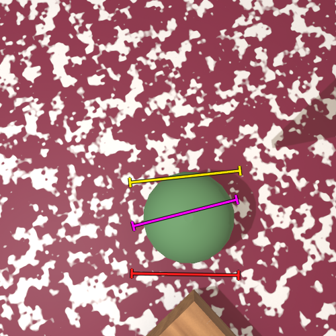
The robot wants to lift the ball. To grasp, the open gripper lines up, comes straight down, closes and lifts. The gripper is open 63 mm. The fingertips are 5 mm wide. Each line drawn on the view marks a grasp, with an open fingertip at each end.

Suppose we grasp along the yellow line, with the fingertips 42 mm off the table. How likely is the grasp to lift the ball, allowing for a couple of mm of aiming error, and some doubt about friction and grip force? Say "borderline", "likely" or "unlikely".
unlikely
